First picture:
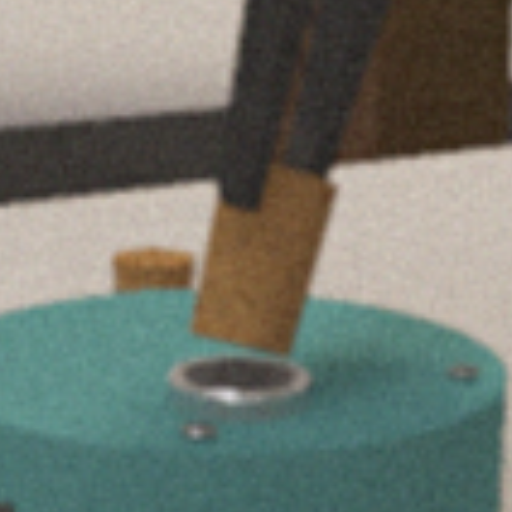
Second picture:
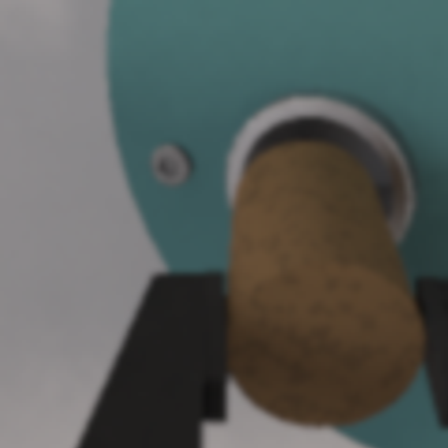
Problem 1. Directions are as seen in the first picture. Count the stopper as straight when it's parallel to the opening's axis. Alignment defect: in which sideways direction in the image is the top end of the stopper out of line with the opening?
Right
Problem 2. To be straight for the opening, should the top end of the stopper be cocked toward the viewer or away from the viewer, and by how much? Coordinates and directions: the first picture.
Toward the viewer, 17°
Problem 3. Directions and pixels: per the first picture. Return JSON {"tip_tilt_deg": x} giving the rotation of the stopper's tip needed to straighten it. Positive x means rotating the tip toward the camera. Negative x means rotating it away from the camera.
{"tip_tilt_deg": -17}
